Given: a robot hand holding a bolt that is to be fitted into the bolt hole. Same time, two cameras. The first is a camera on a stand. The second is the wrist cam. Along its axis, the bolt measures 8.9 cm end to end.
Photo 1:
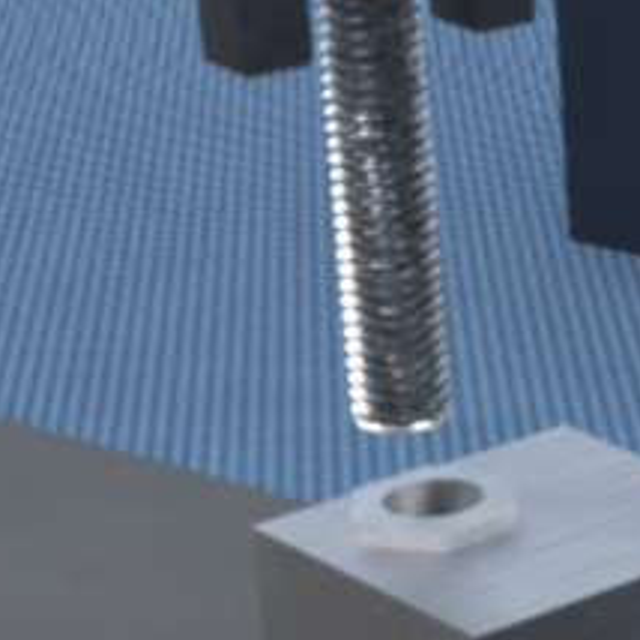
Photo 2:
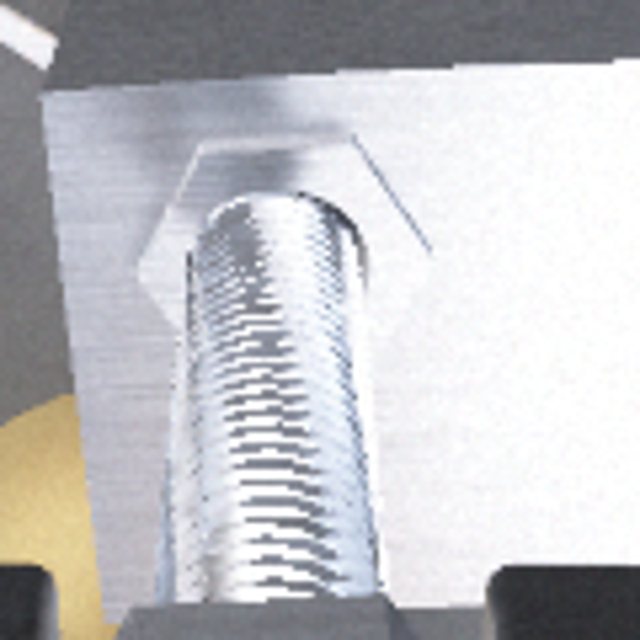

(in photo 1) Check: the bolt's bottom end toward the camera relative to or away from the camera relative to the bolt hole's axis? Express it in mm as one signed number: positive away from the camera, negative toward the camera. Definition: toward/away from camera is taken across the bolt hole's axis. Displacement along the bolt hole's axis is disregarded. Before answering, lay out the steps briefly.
Photo 1: leading end at (402, 418), bolt hole at (433, 497)
Photo 2: leading end at (271, 268), bolt hole at (285, 269)
Let g be the gap along the axis, d the offset away from photo 1's camera, and s the offset to the right in photo 1
s ≈ -3.9 mm
In photo 1 it looks 13.1 mm out along the axis: 0.93 g + 0.37 d = 13.1
In photo 2 it looks -0.1 mm out along the axis: 0.4 g - 0.79 d + 0.46 s = -0.1
Solving: g = 12.4 mm, d = 4.2 mm
=> 4.2
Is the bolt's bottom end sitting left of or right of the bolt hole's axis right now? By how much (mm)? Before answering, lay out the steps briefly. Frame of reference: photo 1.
Leading end at (402, 418), bolt hole at (433, 497)
Gap along the axis ≈ 12.5 mm
Pushed straight in, it lands at (408, 490)
Its miss has a component of 24.6 px left
Scale that way ≈ 6.33 px/mm
Offset = 24.6 / 6.33 = 3.9 mm
=> Left, 3.9 mm
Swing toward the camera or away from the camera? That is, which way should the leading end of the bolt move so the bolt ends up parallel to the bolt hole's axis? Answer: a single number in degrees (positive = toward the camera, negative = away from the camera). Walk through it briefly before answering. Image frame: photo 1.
Leading end at (402, 418)
50 mm back along its center line: (378, 115)
If it were straight, that would be at (378, 115)
The difference has a component of 0.0 px toward the camera
At about 1.72 px/mm, that's 0.0 / 1.72 = 0.0 mm
Its rear end leans asin(0.0 / 50) = 0° that way
=> 0
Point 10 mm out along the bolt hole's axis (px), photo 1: (429, 439)
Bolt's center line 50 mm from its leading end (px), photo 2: (271, 553)
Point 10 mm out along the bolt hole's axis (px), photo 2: (286, 312)
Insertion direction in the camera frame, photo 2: [0.00, -0.59, 0.81]
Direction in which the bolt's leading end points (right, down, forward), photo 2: [0.00, -0.59, 0.81]
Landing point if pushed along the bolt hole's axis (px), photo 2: (271, 216)
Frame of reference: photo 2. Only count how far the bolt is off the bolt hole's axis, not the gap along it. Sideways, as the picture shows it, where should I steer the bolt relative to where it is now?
Further right
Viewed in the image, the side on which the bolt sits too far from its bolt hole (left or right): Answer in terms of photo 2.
Left
